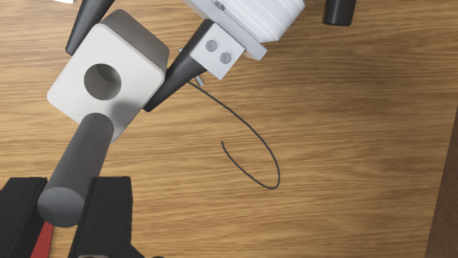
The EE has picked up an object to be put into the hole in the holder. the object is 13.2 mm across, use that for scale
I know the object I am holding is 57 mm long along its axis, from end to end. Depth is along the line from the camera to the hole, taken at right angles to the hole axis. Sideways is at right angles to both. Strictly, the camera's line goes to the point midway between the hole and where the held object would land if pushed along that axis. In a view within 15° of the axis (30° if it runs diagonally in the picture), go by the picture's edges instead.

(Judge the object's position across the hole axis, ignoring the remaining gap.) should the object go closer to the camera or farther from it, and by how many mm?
closer to the camera, 11 mm
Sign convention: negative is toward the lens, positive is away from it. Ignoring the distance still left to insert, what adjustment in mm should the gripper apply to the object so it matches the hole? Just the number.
-11
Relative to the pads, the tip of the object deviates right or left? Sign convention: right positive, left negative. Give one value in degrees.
-1.3
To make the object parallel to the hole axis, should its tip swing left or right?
Right
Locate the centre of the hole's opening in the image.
[102, 82]
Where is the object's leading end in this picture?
[97, 128]
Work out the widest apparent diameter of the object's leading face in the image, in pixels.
35
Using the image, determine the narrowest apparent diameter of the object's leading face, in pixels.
30
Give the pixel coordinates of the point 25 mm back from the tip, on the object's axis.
[84, 156]
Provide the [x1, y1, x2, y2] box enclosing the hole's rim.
[83, 63, 121, 100]
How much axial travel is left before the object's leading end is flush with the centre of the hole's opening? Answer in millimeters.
20 mm
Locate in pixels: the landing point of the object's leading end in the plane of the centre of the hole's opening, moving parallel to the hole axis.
[106, 111]
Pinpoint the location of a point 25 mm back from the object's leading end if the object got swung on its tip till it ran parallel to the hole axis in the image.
[82, 155]
